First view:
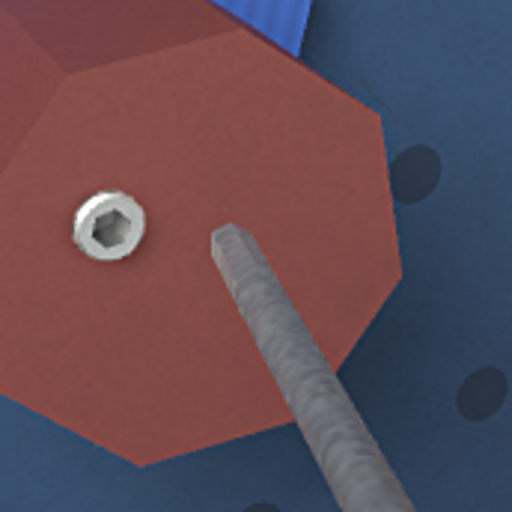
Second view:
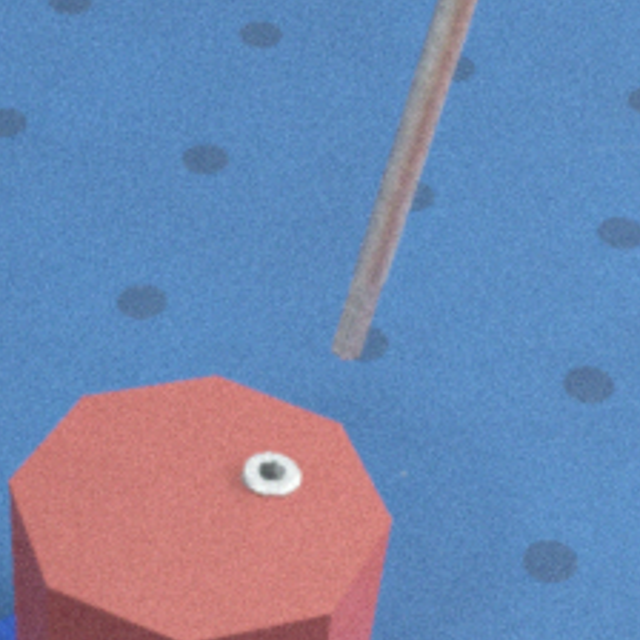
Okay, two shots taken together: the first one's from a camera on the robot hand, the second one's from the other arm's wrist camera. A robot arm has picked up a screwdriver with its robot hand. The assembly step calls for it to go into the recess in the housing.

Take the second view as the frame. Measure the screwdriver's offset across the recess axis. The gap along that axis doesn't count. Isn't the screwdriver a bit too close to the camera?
Yes

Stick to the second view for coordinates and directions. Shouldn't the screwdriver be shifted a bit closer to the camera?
No

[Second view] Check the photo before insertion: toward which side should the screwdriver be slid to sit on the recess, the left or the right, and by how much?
The left, 6.9 mm

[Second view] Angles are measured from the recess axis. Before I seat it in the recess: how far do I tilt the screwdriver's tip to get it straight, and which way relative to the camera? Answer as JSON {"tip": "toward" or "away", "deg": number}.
{"tip": "away", "deg": 8}

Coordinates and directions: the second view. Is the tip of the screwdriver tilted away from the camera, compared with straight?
No

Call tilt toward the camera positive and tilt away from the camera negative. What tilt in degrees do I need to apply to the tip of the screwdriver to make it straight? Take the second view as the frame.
-8°

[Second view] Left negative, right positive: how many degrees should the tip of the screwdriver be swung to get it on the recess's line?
8°

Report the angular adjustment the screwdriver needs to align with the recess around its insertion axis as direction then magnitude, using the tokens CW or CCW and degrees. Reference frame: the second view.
CW 10
